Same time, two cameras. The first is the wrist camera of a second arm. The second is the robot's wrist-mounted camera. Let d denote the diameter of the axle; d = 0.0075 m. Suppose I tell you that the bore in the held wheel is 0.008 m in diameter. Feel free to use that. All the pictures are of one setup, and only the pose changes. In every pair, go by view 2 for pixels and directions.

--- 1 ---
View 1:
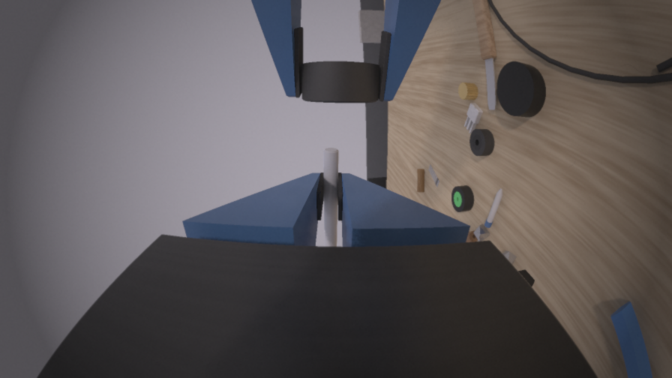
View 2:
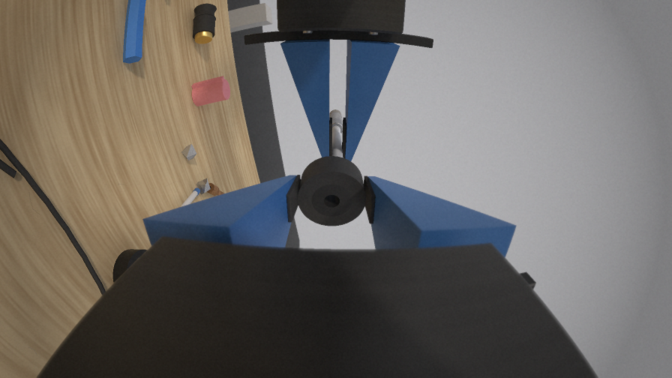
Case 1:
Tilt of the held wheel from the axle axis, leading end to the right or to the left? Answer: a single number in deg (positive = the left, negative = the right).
0.0
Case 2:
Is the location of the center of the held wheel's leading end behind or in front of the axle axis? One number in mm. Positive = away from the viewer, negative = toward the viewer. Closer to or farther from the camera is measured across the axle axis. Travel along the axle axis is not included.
-2.6
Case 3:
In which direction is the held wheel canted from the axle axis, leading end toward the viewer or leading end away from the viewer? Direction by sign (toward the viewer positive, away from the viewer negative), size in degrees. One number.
0.0
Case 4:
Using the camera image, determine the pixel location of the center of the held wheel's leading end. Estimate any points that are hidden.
(331, 183)
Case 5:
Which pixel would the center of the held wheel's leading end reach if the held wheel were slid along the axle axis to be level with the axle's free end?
(331, 162)

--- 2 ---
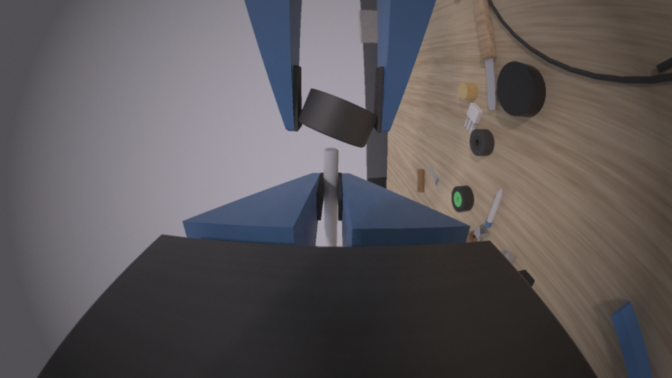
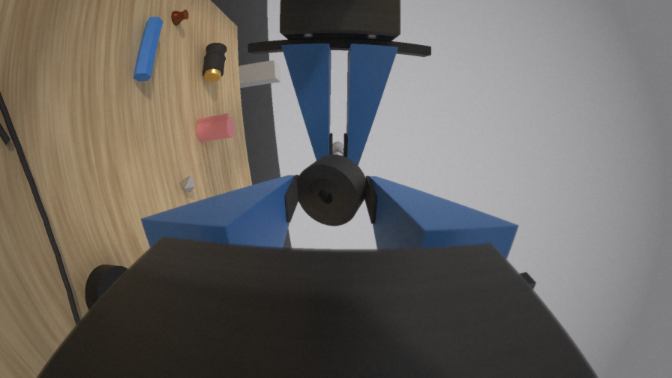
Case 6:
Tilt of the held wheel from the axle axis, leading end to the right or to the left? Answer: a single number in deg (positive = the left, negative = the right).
-22.2
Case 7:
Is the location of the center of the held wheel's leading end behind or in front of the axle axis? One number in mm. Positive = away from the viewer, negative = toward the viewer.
-0.2
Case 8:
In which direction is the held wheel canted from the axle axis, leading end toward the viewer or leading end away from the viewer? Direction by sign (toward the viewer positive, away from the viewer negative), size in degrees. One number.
7.1
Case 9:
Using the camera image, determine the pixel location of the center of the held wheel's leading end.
(337, 183)
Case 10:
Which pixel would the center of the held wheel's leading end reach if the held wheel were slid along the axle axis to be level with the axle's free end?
(337, 179)

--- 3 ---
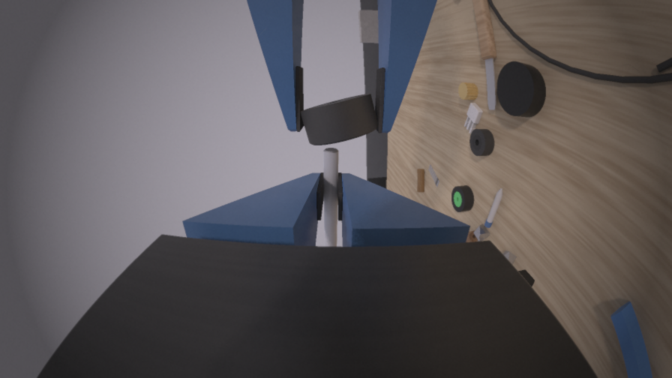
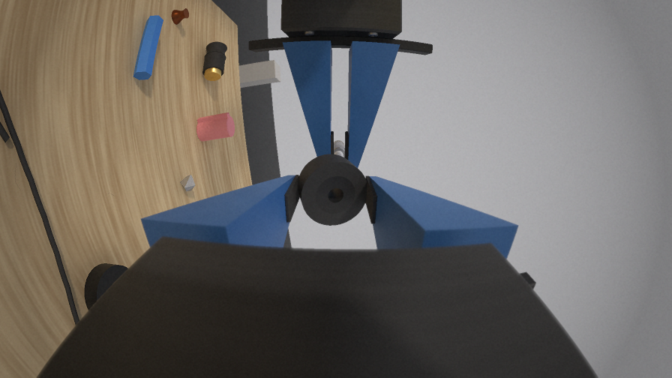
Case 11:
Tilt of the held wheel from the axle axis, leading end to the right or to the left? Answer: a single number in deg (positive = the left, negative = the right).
15.5
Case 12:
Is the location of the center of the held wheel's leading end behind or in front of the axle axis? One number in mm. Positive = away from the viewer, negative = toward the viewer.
1.6
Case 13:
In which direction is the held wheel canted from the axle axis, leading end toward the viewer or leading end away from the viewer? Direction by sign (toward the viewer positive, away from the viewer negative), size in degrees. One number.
2.1
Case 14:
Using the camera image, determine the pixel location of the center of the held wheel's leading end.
(328, 183)
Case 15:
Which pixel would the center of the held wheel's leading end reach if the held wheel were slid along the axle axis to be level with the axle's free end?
(328, 179)

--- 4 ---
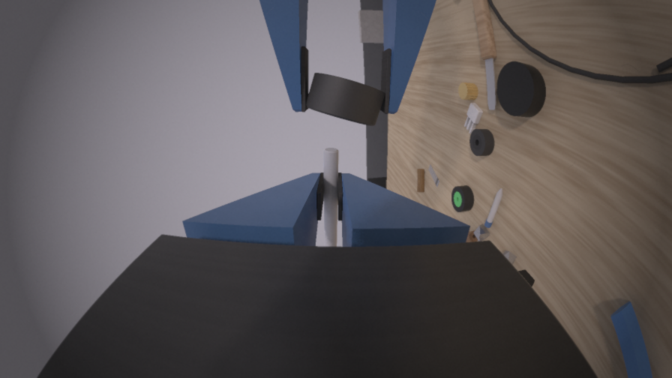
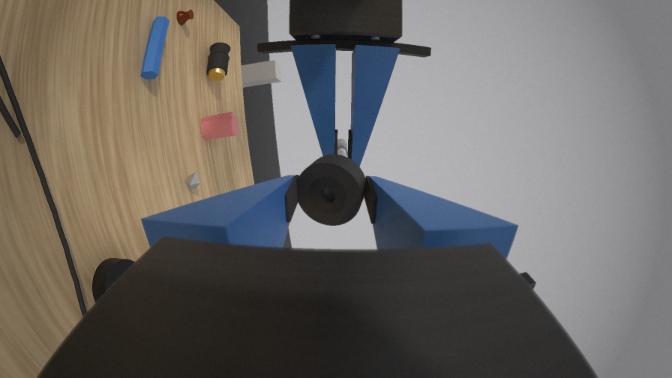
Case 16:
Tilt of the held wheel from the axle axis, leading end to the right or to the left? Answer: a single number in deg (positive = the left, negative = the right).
-15.2
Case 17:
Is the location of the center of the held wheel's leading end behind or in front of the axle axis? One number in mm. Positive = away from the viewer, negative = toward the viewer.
1.5
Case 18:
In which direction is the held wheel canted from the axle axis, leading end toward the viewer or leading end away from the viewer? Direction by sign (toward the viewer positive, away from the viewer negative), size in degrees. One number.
3.0
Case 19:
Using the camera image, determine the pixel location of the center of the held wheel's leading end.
(336, 183)
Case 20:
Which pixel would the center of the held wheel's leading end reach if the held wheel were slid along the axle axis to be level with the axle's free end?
(336, 175)

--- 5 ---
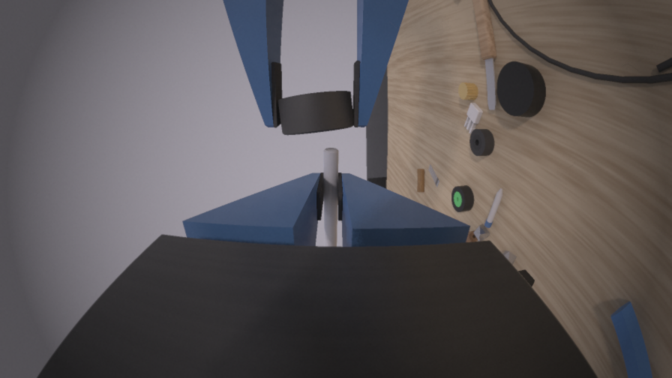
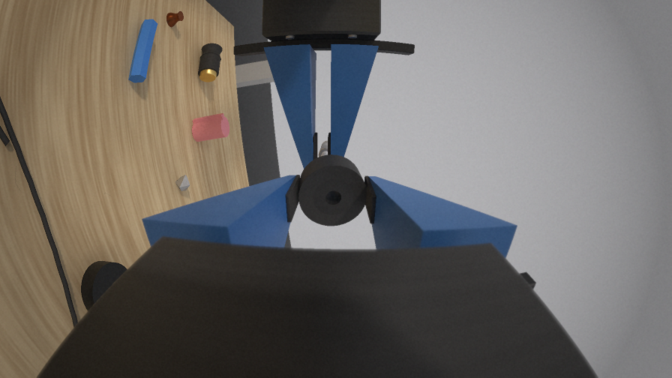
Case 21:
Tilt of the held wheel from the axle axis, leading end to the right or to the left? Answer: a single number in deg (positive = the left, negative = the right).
7.7
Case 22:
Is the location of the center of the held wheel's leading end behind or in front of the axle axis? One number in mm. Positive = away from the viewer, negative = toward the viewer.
-1.0
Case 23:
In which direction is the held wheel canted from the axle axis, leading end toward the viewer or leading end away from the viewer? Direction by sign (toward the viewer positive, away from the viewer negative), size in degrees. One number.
6.1
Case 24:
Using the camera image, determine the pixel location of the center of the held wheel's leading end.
(330, 183)
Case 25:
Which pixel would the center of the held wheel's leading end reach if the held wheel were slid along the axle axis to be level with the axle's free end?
(330, 178)
